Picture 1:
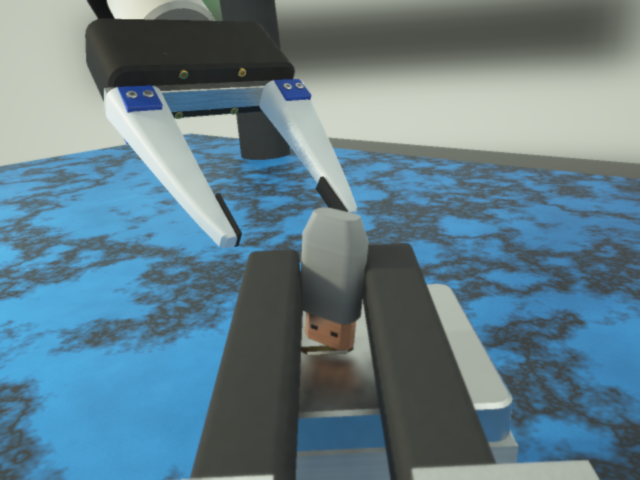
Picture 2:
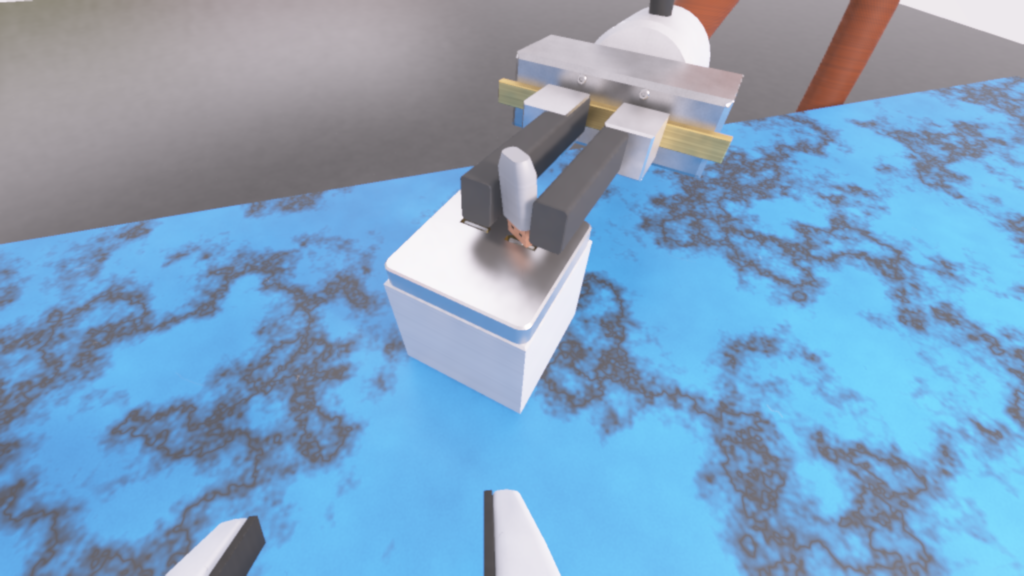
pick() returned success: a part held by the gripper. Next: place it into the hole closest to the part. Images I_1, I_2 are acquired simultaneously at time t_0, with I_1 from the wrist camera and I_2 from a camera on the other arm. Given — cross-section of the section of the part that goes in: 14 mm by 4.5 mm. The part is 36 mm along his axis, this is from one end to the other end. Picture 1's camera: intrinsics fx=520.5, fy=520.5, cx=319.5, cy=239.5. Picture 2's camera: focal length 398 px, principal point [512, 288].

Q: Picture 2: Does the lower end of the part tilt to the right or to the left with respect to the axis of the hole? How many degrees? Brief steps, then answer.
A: Lower end at [521, 237]
30 mm back along its center line: [516, 170]
If it were straight, that would be at [525, 173]
The difference has a component of 8.7 px to the left
At about 2.83 px/mm, that's 8.7 / 2.83 = 3.1 mm
Its top leans asin(3.1 / 30) = 6° that way, so its lower end points to the right
So: 6 deg right

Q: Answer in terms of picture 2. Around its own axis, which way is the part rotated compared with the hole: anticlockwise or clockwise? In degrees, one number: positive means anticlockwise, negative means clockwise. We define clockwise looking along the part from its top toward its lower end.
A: -32

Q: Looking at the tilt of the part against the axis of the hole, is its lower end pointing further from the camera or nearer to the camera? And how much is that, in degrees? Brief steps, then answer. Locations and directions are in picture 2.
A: Lower end at [521, 237]
30 mm back along its center line: [516, 170]
If it were straight, that would be at [525, 173]
The difference has a component of 3.0 px further from the camera
At about 1.63 px/mm, that's 3.0 / 1.63 = 1.8 mm
Its top leans asin(1.8 / 30) = 3° that way, so its lower end points nearer to the camera
So: 3 deg nearer
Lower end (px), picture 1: [327, 341]
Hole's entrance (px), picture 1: [327, 349]
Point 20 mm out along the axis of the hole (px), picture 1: [323, 283]
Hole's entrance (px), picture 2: [521, 242]
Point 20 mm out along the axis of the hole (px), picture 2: [523, 203]
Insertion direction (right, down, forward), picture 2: [-0.02, 0.64, 0.76]
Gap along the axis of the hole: 2.7 mm
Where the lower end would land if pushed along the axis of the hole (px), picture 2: [521, 241]
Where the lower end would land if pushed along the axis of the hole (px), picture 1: [327, 349]

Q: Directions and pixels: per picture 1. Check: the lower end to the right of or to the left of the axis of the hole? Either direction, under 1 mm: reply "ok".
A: ok
